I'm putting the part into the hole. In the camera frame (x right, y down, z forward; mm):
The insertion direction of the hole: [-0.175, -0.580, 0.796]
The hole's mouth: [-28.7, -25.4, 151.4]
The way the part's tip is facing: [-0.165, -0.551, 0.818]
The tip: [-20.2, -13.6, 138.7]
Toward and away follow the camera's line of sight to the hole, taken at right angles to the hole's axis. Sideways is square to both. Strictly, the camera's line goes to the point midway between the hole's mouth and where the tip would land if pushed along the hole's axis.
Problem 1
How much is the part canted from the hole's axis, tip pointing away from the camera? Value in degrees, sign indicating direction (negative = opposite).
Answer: 2.1
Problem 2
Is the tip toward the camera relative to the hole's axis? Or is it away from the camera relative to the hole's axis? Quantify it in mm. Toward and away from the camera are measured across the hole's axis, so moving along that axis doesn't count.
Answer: 1.9 mm away
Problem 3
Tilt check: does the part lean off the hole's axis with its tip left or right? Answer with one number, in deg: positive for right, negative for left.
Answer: 0.6
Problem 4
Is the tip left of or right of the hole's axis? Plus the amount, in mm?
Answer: 5.4 mm right
